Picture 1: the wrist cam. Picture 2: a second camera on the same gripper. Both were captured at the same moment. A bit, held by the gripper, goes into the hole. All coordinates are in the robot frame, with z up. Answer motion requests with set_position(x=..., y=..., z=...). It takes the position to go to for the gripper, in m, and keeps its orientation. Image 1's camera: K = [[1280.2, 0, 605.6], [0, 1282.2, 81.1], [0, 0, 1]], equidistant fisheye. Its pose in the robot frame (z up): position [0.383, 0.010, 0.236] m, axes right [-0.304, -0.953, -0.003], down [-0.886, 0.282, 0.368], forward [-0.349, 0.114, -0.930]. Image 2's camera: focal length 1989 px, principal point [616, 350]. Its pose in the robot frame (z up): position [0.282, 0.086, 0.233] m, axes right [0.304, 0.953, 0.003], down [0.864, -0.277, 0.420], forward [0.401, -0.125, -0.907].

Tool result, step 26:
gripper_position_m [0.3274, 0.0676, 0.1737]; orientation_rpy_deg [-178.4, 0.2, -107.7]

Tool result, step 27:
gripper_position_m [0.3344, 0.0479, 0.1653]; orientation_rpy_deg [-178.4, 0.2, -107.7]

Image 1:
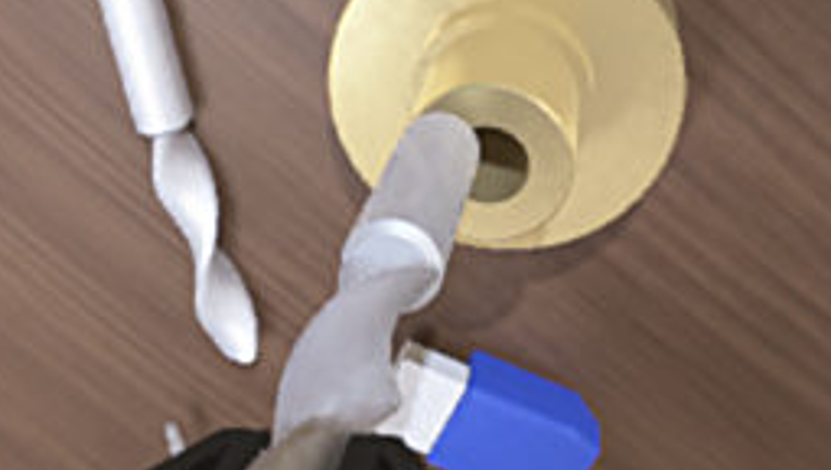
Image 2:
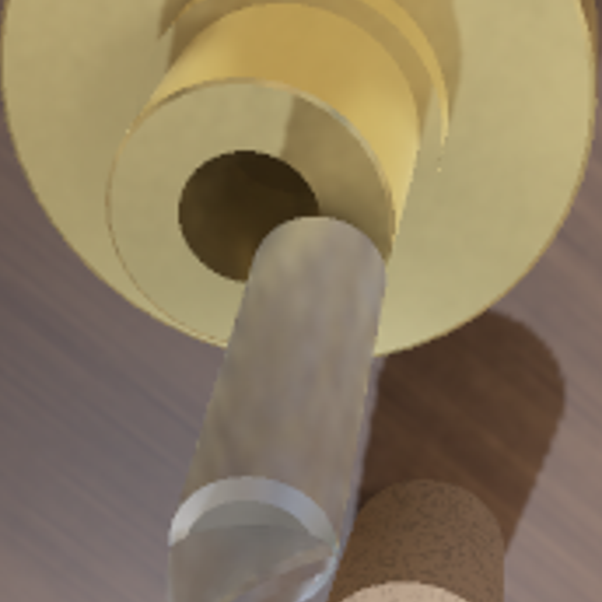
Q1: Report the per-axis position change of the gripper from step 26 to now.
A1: [0.0070, -0.0197, -0.0084]
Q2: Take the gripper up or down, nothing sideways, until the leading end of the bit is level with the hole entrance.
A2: set_position(x=0.3344, y=0.0479, z=0.1631)
